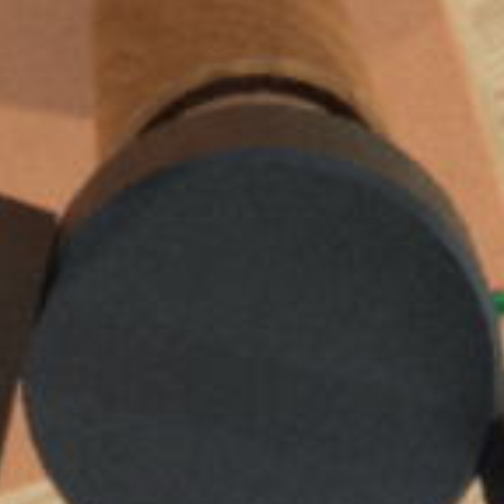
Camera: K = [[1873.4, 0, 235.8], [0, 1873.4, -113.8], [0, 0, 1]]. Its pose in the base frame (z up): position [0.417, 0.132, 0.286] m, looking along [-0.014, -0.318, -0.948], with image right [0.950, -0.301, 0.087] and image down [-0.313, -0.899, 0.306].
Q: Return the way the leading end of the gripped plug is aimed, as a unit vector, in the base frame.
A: [0.05, -0.13, -0.99]

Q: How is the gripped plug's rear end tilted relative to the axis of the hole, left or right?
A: Left

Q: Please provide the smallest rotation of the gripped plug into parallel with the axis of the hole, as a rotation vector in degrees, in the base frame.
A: [8, 3, 0]

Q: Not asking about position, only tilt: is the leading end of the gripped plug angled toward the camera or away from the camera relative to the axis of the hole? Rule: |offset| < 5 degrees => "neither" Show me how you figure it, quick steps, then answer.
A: If it were straight, the gripped plug would be seen about 29° from end-on
It's seen about 22° from end-on
Its rear end leans 29 - 22 = 7° toward the camera, so its leading end points away from the camera
Final answer: Away

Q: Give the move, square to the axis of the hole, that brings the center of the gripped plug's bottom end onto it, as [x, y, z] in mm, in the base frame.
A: [0.0, 0.1, 0.0]
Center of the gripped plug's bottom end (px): [257, 221]
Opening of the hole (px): [254, 203]
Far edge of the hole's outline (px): [278, 323]
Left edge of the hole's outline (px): [115, 232]
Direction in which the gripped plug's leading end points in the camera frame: [0.00, -0.20, 0.98]
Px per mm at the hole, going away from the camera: 8.6
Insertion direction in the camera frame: [-0.09, -0.31, 0.95]
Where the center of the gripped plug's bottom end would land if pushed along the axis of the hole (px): [253, 203]
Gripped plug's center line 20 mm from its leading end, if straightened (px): [278, 324]
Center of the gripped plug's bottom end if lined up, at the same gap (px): [257, 221]
